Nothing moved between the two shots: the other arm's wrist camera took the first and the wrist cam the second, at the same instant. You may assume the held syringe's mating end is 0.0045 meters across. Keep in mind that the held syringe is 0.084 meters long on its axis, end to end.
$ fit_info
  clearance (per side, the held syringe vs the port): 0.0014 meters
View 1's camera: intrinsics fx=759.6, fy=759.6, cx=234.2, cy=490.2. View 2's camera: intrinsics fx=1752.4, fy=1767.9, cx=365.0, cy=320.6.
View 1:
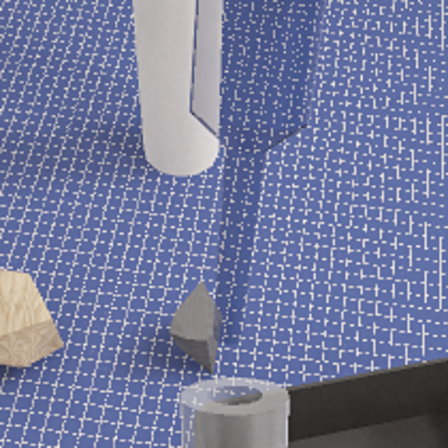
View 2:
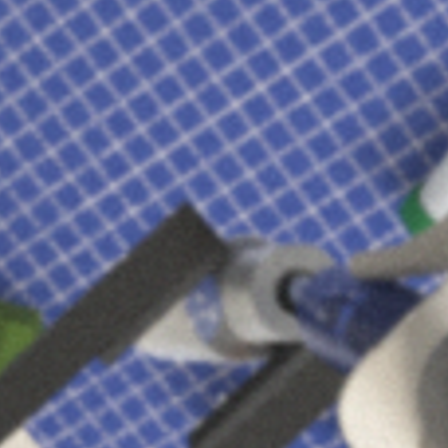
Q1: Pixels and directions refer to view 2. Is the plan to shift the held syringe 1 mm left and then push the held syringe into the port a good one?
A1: No. That move goes the wrong way. Swing the held syringe's tail end 9° up in the image, pivoting on its tip. Move the held syringe 1 mm right. Then push it straight in.
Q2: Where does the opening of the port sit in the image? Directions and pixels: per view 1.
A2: [234, 395]
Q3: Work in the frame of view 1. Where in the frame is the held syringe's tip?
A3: [227, 338]
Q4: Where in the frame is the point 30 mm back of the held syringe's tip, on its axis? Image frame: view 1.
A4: [254, 59]
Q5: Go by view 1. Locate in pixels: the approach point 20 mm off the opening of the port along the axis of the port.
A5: [234, 232]
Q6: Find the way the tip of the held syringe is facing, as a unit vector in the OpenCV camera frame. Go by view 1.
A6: [-0.10, 0.83, 0.55]
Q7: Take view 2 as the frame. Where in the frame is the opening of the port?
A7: [298, 292]
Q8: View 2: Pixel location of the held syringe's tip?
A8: [302, 290]
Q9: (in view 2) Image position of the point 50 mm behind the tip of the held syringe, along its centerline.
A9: [400, 343]
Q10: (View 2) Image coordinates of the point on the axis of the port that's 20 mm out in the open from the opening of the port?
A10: [333, 287]
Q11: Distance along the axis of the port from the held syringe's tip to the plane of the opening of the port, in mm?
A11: 8 mm
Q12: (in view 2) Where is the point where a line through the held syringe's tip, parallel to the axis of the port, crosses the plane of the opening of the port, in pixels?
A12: [289, 291]
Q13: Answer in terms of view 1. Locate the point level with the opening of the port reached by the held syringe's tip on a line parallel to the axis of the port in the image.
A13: [227, 397]
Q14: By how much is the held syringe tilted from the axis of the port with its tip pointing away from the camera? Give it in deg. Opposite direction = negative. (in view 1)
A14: 6
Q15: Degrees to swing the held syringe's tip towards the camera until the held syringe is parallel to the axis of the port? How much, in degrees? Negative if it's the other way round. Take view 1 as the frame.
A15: 6
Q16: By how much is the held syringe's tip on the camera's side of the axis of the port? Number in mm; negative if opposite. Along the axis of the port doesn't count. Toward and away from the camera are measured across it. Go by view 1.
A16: 1
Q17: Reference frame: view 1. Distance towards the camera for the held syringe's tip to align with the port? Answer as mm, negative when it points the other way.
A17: -1
